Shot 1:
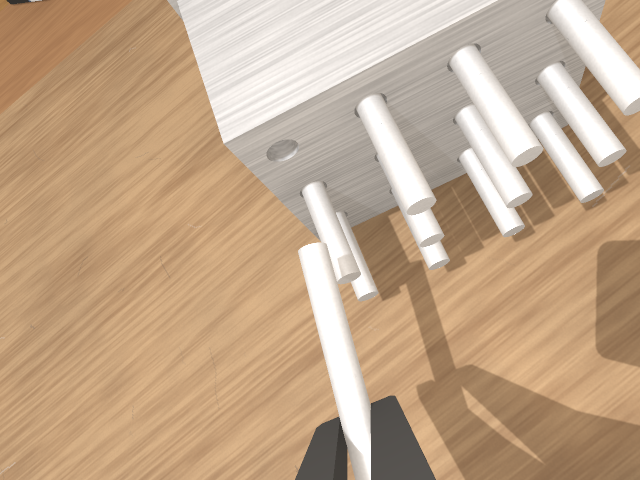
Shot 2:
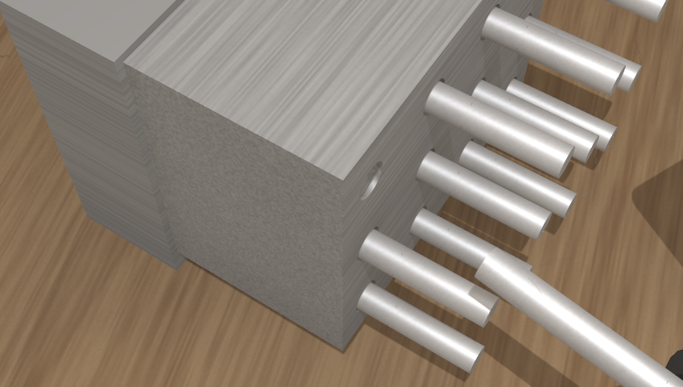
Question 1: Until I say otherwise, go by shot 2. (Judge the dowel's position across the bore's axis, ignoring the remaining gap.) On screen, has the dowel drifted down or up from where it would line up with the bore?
Down
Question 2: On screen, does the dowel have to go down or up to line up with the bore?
Up
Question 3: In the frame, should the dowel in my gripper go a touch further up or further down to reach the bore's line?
up
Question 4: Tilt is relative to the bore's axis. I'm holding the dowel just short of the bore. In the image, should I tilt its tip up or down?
Down
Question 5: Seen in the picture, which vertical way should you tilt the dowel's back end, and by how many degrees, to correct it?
Up, 8°
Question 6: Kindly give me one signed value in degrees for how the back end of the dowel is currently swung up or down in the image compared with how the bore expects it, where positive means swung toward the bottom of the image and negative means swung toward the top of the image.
+8°
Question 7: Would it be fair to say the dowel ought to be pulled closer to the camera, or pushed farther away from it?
pulled
